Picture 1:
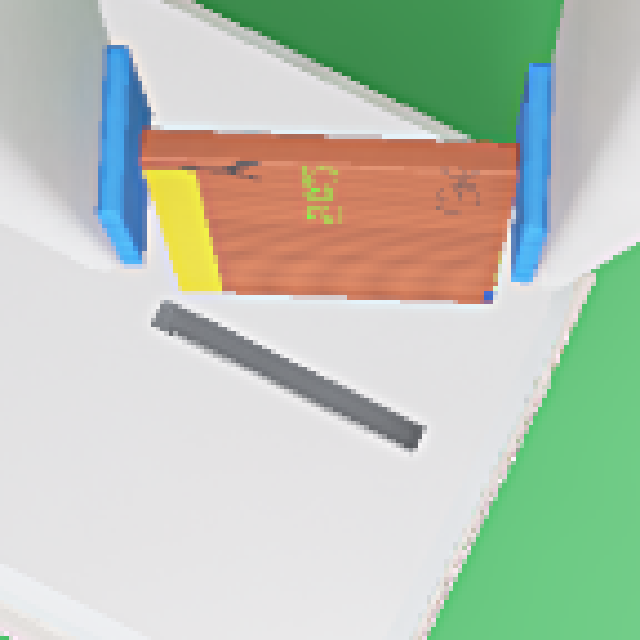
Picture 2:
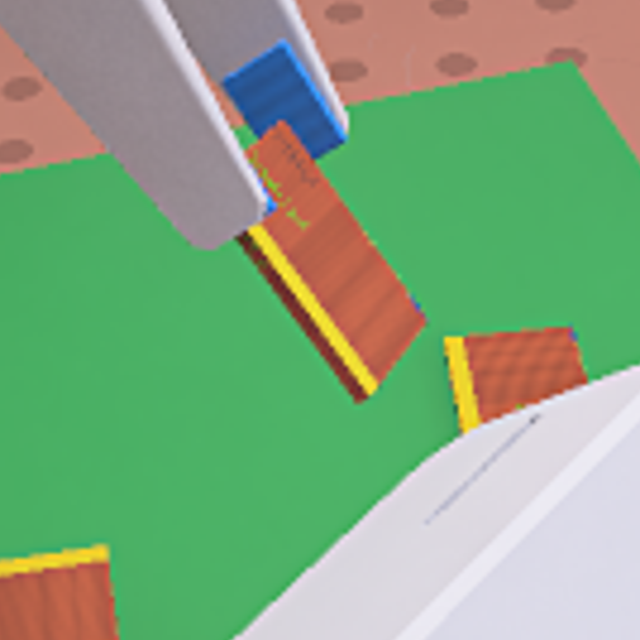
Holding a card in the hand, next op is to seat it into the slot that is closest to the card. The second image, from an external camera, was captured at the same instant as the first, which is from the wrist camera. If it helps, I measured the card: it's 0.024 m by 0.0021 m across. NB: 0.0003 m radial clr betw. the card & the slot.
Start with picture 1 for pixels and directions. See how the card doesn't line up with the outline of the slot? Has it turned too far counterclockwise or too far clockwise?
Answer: counterclockwise
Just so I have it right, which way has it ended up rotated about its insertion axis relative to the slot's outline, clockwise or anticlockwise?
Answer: Anticlockwise
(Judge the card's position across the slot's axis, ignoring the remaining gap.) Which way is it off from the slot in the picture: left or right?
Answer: Right
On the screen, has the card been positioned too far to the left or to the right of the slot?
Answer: It has been positioned too far to the right.
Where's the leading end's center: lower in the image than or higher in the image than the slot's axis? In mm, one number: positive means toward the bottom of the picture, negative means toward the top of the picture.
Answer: -3.5
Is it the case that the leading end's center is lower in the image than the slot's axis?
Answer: No
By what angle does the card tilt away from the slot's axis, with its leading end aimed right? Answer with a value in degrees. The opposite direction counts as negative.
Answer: +1
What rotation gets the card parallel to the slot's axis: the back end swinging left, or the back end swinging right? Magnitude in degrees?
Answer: Right, 1 degree
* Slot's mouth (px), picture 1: (288, 376)
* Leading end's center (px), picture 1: (337, 285)
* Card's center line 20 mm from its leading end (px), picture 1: (332, 207)
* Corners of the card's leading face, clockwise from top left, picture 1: (181, 265), (493, 278), (493, 305), (180, 292)
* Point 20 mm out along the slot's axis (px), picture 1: (283, 319)
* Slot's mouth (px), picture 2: (482, 469)
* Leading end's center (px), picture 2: (394, 361)
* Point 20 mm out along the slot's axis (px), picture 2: (391, 338)
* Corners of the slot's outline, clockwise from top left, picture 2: (417, 527), (531, 417), (544, 413), (430, 523)
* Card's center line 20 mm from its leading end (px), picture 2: (300, 232)
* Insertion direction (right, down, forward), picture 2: [0.57, 0.80, 0.18]
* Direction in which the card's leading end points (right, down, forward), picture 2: [0.59, 0.78, 0.18]
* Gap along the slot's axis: 16.7 mm
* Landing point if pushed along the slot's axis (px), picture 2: (468, 468)
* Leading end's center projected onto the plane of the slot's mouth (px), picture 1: (336, 335)
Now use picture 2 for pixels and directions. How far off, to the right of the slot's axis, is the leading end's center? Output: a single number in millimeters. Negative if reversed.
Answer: -1.3
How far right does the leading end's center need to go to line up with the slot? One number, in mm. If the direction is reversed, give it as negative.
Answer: +1.3
